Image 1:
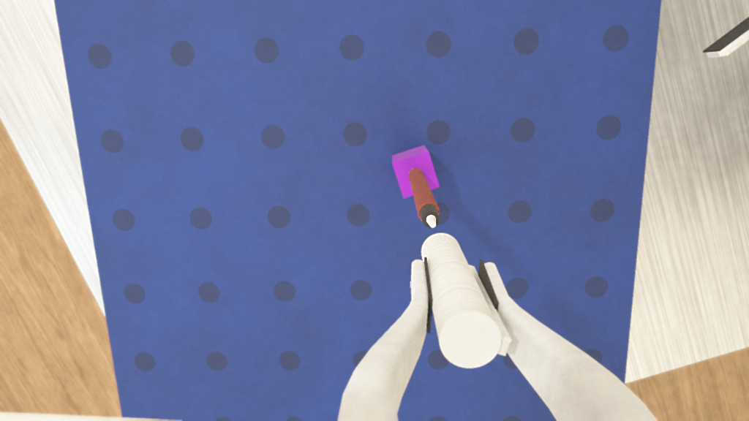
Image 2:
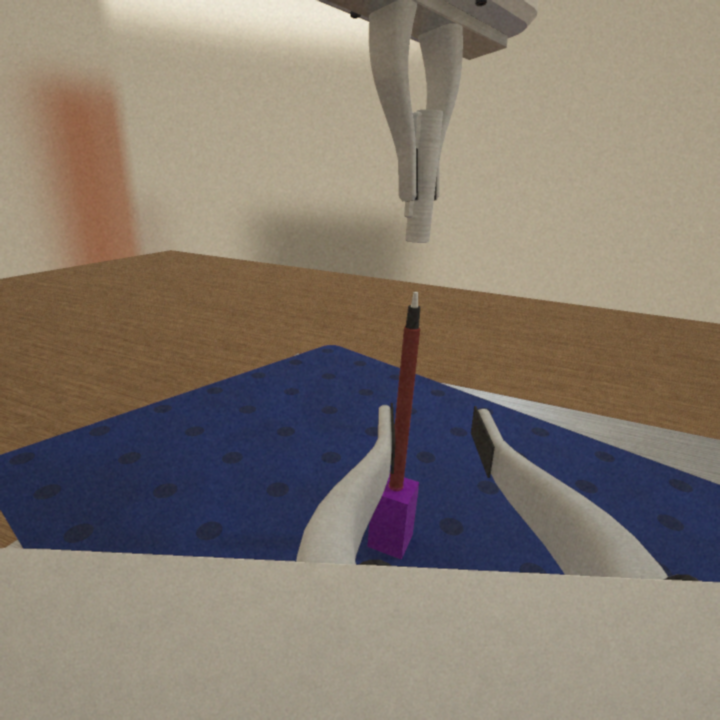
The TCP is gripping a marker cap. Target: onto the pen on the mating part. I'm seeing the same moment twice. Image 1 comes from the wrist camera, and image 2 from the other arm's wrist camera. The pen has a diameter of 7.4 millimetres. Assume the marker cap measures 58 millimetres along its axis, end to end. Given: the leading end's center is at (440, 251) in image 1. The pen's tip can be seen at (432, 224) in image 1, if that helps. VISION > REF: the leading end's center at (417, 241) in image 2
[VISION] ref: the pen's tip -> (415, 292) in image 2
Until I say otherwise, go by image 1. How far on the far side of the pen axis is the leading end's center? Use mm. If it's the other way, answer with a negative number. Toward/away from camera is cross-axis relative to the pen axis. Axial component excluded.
2.1

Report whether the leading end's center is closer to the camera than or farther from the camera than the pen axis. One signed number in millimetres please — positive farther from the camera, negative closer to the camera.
2.1

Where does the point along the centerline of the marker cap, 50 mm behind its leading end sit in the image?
(464, 322)

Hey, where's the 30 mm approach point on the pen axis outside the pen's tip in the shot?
(441, 248)

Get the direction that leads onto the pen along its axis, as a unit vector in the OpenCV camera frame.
[0.04, -0.22, 0.98]

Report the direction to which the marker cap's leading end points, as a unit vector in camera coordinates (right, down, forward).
[0.03, -0.22, 0.97]

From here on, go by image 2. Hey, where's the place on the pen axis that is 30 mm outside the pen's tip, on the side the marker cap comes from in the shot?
(421, 233)

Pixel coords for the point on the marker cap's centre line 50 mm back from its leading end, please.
(427, 130)

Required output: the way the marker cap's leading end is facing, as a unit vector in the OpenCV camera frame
[-0.05, 0.92, 0.38]

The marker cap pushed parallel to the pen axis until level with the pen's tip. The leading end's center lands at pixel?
(412, 291)

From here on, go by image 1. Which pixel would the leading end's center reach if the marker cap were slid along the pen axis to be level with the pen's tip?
(433, 230)

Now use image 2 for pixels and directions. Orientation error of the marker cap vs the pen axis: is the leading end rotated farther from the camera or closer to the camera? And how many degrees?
0°

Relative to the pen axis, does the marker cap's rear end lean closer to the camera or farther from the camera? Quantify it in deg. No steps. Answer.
0°
